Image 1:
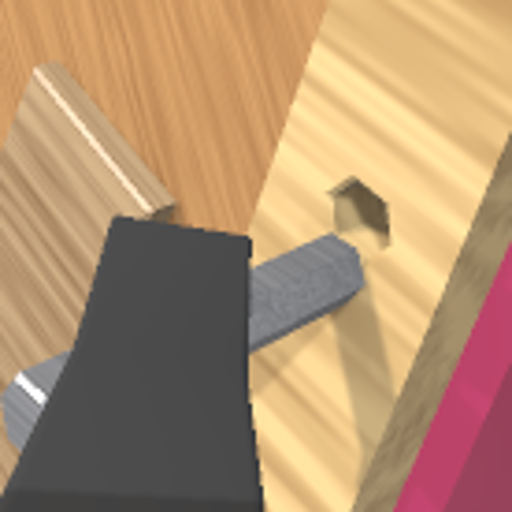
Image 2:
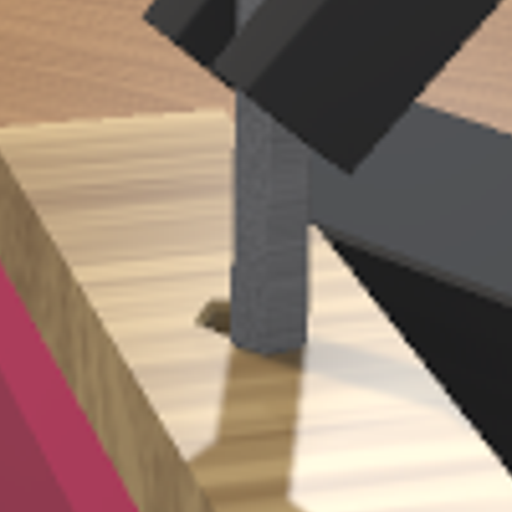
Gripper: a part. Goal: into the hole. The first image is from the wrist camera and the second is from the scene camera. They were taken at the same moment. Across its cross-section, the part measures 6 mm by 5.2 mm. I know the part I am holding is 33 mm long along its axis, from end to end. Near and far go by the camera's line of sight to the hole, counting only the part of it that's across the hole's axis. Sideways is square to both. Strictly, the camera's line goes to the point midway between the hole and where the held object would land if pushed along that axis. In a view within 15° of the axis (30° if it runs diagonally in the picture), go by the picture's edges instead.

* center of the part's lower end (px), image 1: (341, 266)
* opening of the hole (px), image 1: (357, 222)
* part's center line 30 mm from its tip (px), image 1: (63, 401)
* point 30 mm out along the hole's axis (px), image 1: (79, 347)
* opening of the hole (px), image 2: (248, 317)
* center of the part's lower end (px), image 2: (269, 340)
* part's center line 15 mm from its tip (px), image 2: (274, 136)
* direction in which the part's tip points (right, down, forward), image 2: [-0.05, 0.96, 0.29]
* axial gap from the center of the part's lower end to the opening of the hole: 0.2 mm
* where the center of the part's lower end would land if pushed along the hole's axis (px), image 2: (269, 342)
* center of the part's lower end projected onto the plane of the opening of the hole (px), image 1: (342, 266)
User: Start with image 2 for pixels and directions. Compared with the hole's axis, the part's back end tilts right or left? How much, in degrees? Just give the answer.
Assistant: 0°
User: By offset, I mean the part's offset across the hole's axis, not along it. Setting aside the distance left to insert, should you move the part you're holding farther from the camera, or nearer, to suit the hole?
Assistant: Farther
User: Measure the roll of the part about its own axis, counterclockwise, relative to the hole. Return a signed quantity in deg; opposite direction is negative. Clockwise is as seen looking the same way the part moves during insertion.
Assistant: 10
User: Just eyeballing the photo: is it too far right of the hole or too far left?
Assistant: It's too far right.
